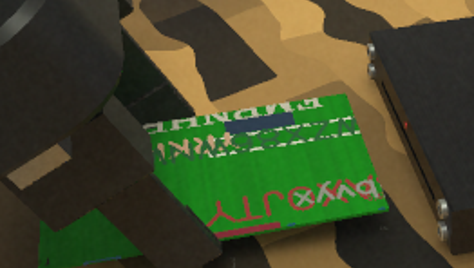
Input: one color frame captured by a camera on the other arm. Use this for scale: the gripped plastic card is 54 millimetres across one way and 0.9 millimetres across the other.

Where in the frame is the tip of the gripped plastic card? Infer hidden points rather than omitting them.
(366, 147)
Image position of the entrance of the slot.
(406, 137)
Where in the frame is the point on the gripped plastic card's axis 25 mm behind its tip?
(275, 162)
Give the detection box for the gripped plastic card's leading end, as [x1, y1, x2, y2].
[347, 95, 388, 207]
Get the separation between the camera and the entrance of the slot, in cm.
31.1 cm
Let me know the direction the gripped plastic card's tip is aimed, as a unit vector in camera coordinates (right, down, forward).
[0.97, -0.14, 0.18]
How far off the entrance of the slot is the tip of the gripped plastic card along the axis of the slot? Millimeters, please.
12 mm
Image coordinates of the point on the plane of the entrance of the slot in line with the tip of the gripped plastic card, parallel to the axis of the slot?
(408, 140)
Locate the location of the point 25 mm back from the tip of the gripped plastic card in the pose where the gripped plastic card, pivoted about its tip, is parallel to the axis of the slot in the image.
(275, 163)
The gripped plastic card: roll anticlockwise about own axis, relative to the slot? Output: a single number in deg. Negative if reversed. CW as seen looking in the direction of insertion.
+1.0
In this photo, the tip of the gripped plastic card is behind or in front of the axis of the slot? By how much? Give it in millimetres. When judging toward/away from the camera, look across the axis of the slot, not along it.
Hard to tell from this view: somewhere between 9 mm in front and 1 mm behind. I'd look again from closer, or from another side.
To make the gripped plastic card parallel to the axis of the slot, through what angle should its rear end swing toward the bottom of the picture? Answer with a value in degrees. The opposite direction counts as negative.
+0.1
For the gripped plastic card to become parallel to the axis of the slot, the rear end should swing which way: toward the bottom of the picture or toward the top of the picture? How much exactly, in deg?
down, 0.1°
